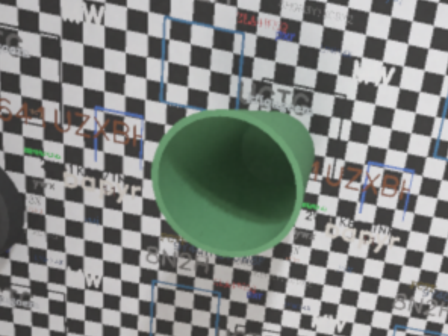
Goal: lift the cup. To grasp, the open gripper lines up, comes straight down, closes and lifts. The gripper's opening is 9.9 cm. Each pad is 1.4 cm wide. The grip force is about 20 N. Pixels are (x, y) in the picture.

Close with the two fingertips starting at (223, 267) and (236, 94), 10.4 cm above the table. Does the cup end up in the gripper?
Yes
